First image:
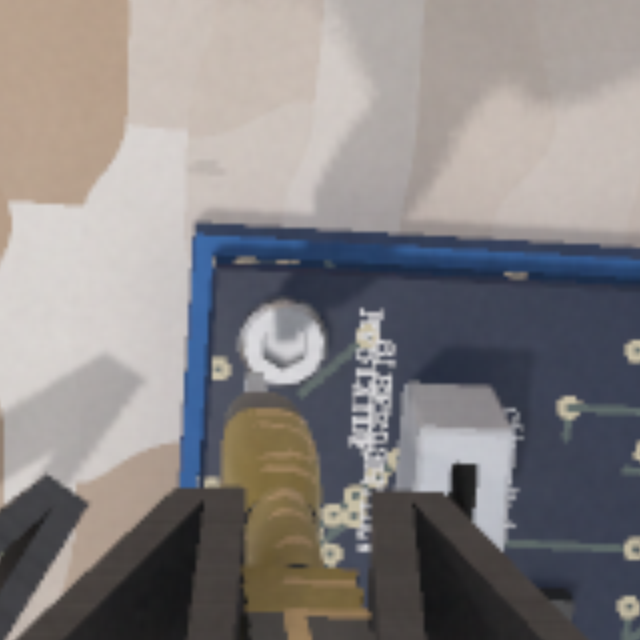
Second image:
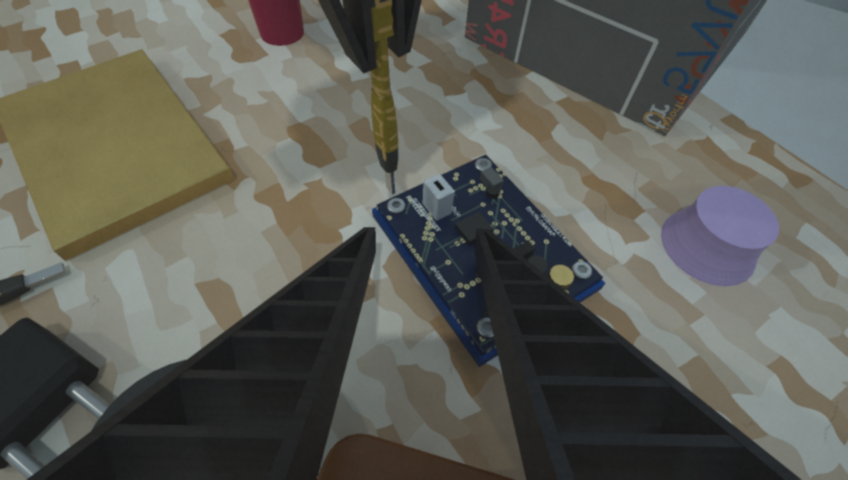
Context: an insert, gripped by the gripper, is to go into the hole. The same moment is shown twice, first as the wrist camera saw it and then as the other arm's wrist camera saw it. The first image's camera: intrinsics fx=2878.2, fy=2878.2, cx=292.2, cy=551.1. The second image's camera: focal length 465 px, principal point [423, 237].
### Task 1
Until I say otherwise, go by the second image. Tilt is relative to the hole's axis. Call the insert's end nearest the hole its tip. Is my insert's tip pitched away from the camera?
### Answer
No.
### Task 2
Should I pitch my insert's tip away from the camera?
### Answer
Yes.
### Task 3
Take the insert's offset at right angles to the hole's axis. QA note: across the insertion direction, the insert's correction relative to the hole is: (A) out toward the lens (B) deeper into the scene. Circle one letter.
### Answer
B
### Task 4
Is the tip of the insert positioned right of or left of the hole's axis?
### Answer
left
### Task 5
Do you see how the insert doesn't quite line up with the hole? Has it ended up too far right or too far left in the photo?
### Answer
It's ended up too far left.
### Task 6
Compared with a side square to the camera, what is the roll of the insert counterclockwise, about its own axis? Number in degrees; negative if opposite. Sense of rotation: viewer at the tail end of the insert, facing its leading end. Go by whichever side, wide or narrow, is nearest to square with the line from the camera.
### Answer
27
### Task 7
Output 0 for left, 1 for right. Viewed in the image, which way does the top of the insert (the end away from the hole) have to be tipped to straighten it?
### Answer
1
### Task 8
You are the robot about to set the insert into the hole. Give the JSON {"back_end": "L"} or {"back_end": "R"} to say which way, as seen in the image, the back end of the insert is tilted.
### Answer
{"back_end": "L"}
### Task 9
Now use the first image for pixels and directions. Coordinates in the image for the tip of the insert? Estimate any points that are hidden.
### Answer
[252, 399]
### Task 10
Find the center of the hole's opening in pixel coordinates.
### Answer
[462, 495]
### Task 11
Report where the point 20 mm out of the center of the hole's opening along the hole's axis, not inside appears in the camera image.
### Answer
[497, 585]
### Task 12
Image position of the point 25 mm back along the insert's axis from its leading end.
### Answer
[268, 484]
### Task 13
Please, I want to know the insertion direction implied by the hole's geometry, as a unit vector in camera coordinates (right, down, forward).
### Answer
[-0.06, -0.31, 0.95]
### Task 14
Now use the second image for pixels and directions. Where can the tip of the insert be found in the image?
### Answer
[390, 190]
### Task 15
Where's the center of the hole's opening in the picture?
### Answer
[438, 185]
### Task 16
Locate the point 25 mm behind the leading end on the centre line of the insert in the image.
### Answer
[385, 133]
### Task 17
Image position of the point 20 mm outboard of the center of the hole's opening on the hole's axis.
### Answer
[442, 143]
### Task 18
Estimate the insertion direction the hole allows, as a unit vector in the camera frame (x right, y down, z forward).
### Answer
[-0.03, 0.56, 0.83]
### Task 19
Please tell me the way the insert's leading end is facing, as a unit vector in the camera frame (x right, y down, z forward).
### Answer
[0.01, 0.60, 0.80]
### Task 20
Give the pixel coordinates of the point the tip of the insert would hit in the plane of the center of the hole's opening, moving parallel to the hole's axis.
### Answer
[390, 191]
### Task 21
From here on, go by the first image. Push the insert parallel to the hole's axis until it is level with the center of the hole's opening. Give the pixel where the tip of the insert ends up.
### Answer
[252, 398]
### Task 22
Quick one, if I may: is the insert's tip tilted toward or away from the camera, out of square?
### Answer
Away
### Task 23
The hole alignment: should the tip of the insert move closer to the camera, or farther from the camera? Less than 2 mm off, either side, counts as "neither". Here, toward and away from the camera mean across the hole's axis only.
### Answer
farther
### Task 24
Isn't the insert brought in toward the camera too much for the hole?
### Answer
Yes
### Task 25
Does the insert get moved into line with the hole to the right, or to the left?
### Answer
right
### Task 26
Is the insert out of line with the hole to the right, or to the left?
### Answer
left
